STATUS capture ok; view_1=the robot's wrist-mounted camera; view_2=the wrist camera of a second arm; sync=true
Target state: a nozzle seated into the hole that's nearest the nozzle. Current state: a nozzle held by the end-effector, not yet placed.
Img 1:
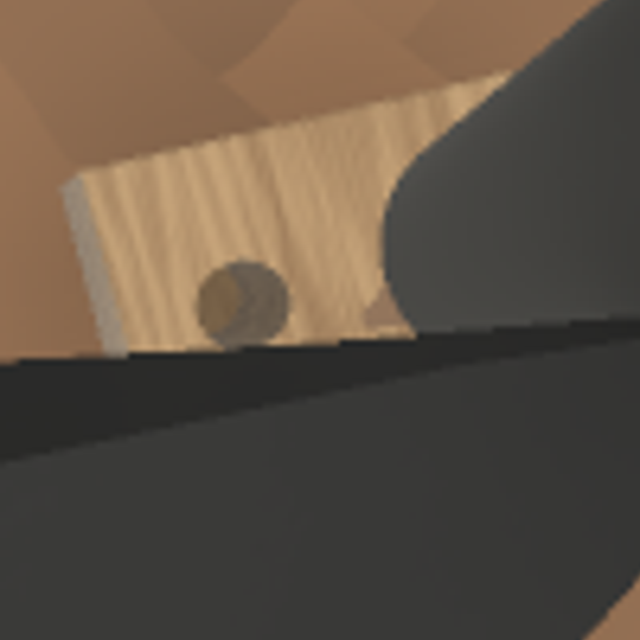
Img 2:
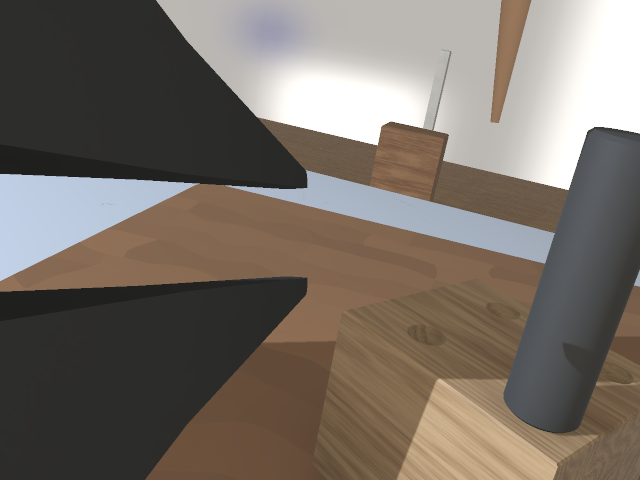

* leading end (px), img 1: x=373, y=317
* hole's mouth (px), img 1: x=243, y=305
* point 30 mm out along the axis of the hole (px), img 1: x=278, y=310
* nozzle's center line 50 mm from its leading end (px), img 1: x=502, y=249
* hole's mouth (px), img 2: x=426, y=334
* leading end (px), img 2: x=494, y=122
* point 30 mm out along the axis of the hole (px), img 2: x=451, y=239
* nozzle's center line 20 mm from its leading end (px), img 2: x=508, y=41
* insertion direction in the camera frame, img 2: [-0.16, 0.92, 0.35]
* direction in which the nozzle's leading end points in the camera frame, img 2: [-0.11, 0.96, 0.24]
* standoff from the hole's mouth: 63 mm
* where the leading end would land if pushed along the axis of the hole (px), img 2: x=438, y=333
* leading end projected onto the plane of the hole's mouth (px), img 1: x=278, y=305

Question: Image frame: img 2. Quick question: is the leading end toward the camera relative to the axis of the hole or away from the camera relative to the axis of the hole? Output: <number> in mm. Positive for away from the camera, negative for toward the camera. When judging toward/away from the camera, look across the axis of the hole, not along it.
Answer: 3

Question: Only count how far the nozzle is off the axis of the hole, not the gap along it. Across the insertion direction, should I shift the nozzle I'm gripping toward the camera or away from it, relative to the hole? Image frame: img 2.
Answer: I should shift it toward the camera.

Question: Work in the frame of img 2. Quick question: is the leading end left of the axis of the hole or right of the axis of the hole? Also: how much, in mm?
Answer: right, 3 mm

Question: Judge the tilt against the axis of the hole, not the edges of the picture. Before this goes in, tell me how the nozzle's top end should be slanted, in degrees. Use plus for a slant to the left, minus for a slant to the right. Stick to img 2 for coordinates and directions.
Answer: -5°

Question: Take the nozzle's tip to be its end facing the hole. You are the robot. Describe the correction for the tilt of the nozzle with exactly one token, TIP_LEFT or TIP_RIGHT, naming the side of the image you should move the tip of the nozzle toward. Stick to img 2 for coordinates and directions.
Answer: TIP_LEFT

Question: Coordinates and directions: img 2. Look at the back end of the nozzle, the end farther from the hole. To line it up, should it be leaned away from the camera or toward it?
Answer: Toward it

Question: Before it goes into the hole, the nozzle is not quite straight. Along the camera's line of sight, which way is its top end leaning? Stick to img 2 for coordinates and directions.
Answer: Away from the camera
